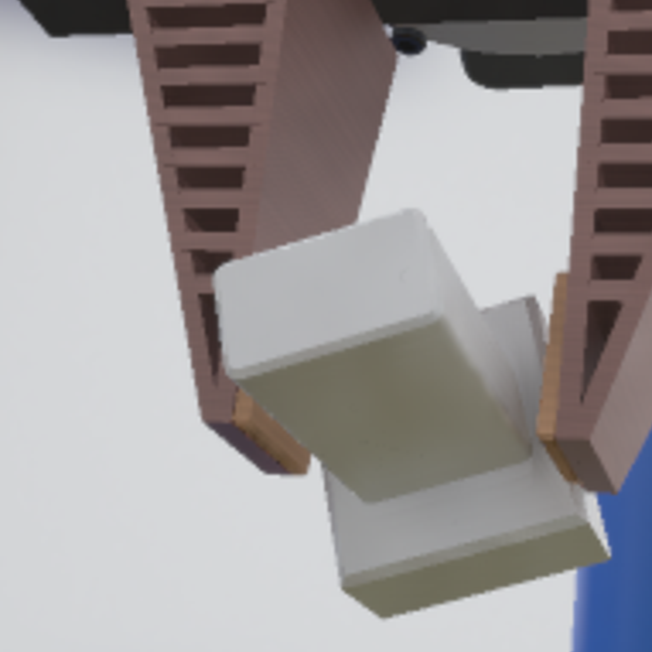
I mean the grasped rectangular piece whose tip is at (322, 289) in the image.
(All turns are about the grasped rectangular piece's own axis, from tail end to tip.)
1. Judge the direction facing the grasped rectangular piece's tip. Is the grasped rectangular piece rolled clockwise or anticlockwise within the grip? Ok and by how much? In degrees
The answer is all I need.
Anticlockwise, 19°
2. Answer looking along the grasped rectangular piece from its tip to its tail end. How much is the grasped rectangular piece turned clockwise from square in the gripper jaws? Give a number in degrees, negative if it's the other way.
-19
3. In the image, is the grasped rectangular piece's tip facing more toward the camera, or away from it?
Toward
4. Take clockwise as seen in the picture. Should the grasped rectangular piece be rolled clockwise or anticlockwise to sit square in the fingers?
Clockwise
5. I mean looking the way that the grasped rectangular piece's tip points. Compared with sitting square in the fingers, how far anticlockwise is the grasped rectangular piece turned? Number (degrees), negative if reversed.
-19
